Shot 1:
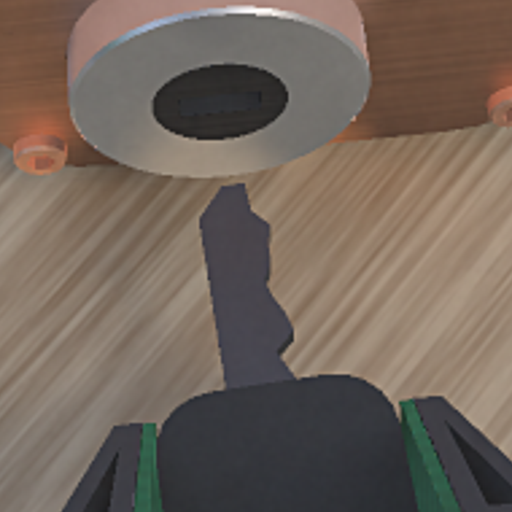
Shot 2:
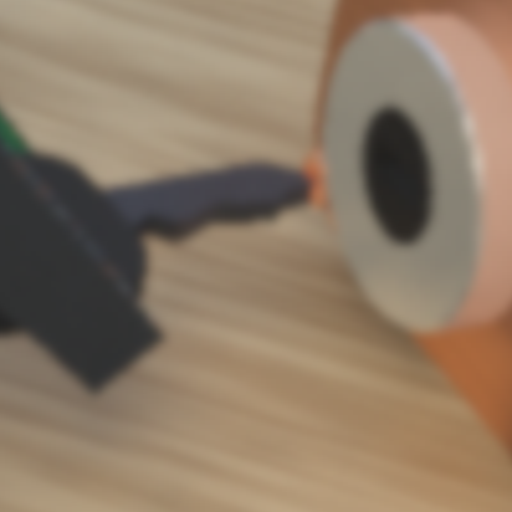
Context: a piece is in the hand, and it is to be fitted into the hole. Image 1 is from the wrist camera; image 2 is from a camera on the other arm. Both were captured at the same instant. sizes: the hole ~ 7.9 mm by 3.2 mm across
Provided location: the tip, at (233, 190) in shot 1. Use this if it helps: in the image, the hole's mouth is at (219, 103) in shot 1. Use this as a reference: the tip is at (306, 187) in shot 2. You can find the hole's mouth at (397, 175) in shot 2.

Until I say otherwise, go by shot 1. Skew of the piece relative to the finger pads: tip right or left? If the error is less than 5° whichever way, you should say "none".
none

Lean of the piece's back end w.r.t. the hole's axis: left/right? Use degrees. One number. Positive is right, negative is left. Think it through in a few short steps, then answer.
Tip at (233, 190)
30 mm back along its center line: (286, 497)
If it were straight, that would be at (263, 499)
The difference has a component of 23.4 px right
At about 11.79 px/mm, that's 23.4 / 11.79 = 2.0 mm
Its back end leans asin(2.0 / 30) = 4° that way, so its tip points left
So: 4

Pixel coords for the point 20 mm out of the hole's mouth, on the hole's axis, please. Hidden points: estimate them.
(237, 290)

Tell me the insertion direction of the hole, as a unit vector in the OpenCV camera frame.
[-0.06, -0.92, 0.38]

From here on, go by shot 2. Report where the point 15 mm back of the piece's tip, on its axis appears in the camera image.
(163, 213)

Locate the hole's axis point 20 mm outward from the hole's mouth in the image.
(204, 200)

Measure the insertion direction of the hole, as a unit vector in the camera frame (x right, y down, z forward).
[0.93, -0.07, 0.37]

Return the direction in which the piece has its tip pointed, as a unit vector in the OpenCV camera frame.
[0.90, -0.10, 0.42]

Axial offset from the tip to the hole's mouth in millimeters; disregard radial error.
9.9 mm

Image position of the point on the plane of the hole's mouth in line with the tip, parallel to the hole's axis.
(400, 175)

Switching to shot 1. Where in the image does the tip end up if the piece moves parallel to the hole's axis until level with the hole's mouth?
(224, 101)

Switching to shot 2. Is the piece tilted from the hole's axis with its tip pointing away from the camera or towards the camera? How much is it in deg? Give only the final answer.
3° away
